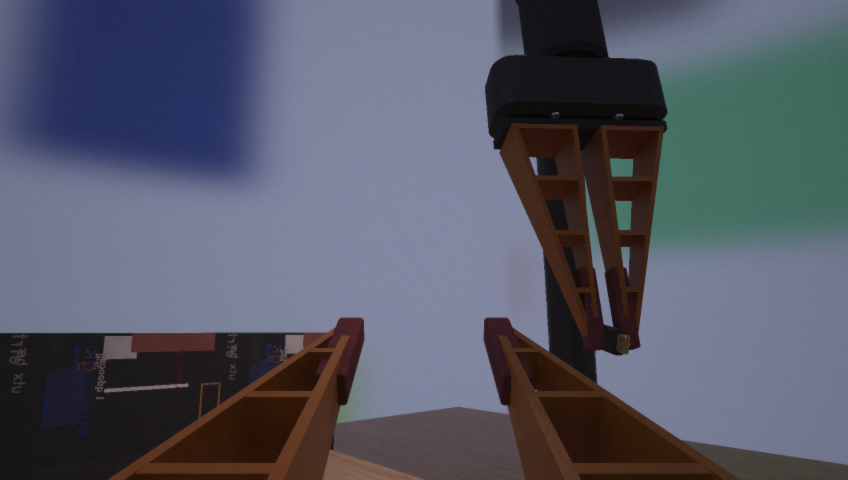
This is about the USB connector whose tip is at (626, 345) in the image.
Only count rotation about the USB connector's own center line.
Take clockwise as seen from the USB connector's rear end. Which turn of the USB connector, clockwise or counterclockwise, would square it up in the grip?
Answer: Clockwise

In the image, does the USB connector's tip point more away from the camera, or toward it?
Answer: Toward
